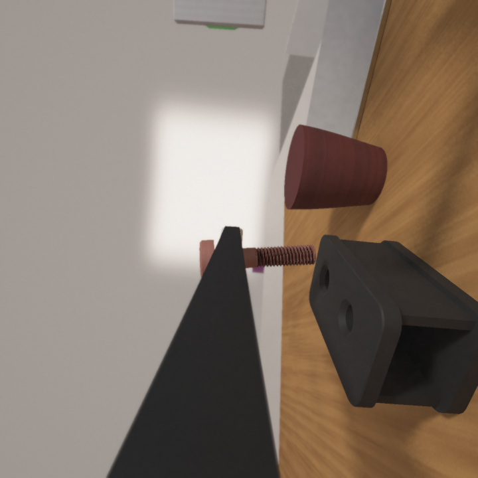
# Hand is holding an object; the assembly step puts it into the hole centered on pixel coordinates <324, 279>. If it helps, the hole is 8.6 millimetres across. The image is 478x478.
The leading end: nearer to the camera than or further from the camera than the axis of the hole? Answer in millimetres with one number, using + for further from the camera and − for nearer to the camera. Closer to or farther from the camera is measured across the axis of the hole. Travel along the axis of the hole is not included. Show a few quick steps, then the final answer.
Leading end at [312, 254], hole at [324, 279]
Gap along the axis ≈ 7.4 mm
Pushed straight in, it lands at [331, 256]
Its miss has a component of 5.9 px nearer to the camera
Scale that way ≈ 0.85 px/mm
Offset = 5.9 / 0.85 = 6.9 mm
Final answer: -6.9

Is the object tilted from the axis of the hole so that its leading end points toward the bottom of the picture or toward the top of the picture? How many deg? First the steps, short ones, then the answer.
Leading end at [312, 254]
30 mm back along its center line: [235, 258]
If it were straight, that would be at [235, 247]
The difference has a component of 11.0 px toward the bottom of the picture
At about 2.62 px/mm, that's 11.0 / 2.62 = 4.2 mm
Its tail end leans asin(4.2 / 30) = 8° that way, so its leading end points toward the top of the picture
Final answer: 8 degrees up

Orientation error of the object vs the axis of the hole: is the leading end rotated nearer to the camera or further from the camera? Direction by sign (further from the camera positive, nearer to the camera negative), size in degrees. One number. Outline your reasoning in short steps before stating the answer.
If it were straight, the object would be seen about 74° from end-on
It's seen about 73° from end-on
Its tail end leans 74 - 73 = 1° nearer to the camera, so its leading end points further from the camera
Final answer: 1
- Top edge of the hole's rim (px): [324, 268]
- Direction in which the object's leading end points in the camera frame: [1.00, -0.05, 0.07]
